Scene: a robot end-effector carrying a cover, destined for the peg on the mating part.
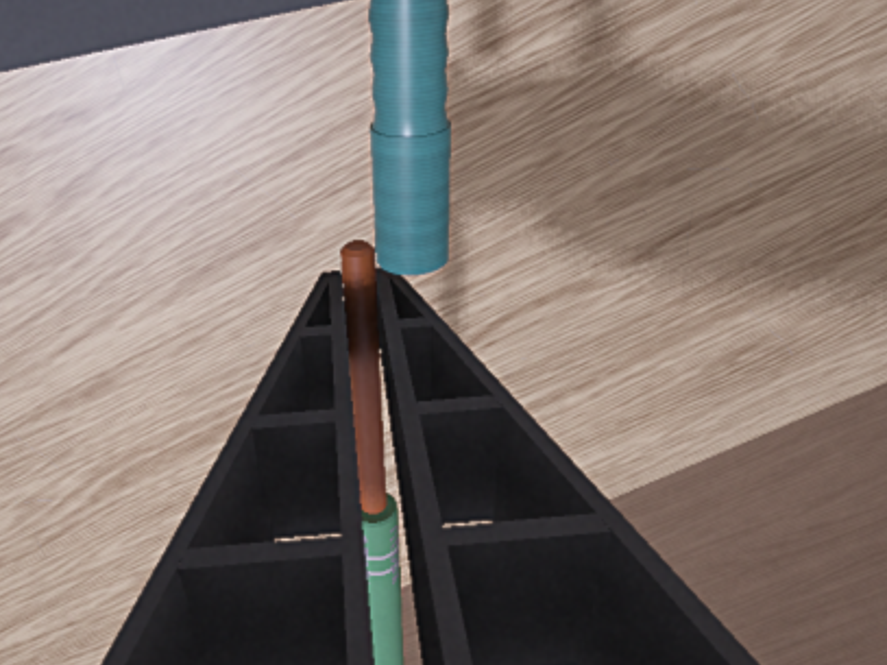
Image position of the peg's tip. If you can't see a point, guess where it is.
x=357, y=245
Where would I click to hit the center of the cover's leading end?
x=412, y=259
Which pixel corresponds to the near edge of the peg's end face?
x=356, y=250
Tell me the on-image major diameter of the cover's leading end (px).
73 px
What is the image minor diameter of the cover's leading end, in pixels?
34 px
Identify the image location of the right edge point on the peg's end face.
x=369, y=244
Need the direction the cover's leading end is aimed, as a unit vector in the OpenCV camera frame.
[0.06, 0.85, 0.52]
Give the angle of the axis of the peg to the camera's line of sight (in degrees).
64°
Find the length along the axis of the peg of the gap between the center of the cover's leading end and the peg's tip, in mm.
1 mm
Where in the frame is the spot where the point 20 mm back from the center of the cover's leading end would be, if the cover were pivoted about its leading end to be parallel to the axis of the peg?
x=410, y=134
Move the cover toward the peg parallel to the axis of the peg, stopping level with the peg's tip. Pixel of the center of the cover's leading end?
x=412, y=262
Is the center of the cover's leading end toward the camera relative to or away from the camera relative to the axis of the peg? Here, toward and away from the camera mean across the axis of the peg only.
toward
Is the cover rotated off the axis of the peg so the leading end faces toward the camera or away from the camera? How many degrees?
0°
